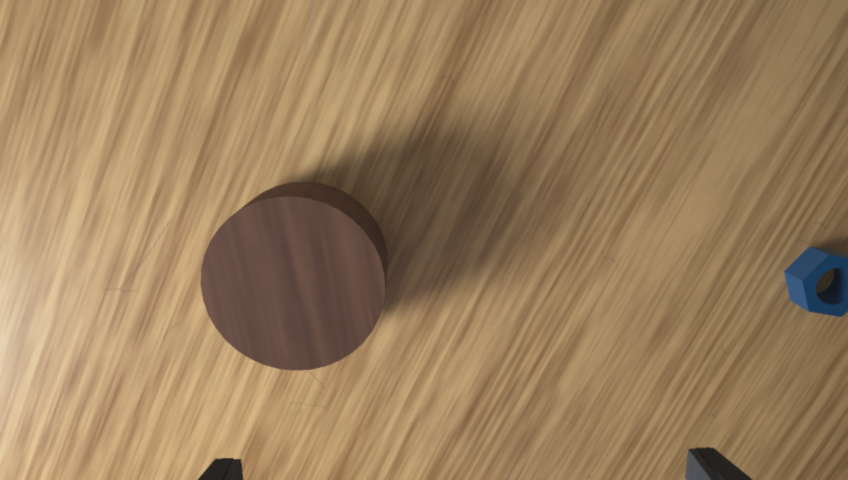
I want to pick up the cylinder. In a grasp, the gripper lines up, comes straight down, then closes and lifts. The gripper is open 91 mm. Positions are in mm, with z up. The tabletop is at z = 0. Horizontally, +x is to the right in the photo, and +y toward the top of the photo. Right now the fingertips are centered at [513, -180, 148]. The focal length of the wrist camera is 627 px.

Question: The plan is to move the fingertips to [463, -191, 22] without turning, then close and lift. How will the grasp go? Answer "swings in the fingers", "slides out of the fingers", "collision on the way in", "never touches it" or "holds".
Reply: holds
